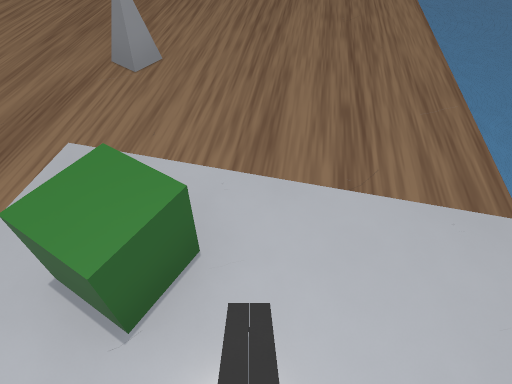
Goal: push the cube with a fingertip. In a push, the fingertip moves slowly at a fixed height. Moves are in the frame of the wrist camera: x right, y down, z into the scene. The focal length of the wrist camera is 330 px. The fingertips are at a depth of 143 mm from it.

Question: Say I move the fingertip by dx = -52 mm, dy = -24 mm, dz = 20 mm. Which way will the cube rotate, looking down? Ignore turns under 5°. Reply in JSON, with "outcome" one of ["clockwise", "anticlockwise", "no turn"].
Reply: {"outcome": "no turn"}

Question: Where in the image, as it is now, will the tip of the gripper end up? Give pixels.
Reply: [144, 255]

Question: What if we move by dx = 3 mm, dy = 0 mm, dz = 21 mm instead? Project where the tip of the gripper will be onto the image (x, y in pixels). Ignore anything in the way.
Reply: [255, 302]

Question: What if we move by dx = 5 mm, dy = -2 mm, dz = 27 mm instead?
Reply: [259, 295]

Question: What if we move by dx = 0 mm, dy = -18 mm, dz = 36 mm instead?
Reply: [250, 260]

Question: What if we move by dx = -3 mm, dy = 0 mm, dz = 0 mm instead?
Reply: [243, 318]

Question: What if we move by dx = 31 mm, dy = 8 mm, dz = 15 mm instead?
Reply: [313, 323]

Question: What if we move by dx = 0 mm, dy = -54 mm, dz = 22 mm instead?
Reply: [249, 193]

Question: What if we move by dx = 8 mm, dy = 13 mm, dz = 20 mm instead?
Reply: [266, 329]
